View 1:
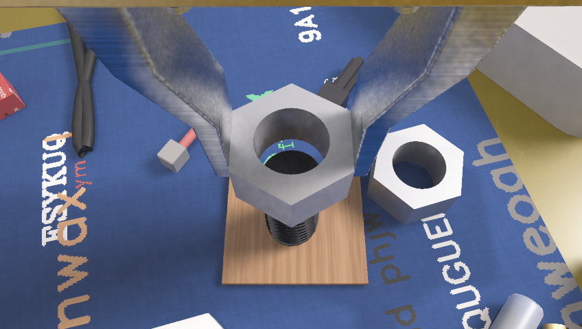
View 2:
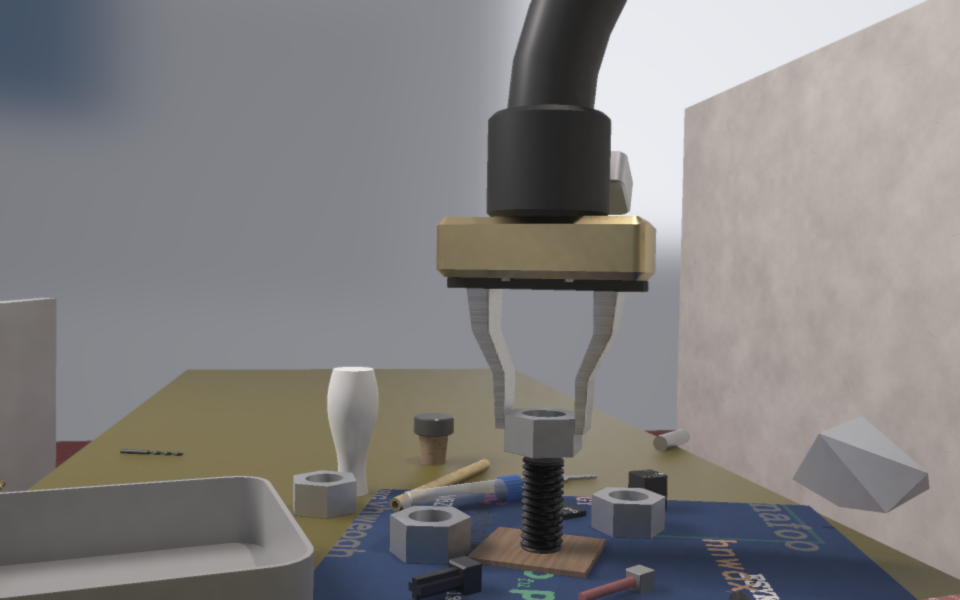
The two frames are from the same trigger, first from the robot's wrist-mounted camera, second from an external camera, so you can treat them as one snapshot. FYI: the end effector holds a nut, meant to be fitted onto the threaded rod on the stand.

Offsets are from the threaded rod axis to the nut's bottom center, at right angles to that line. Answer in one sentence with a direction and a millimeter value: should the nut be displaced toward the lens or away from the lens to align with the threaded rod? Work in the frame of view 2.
It should be displaced 1.0 mm away from the lens.

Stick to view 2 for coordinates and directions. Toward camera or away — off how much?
1.0 mm toward the camera.
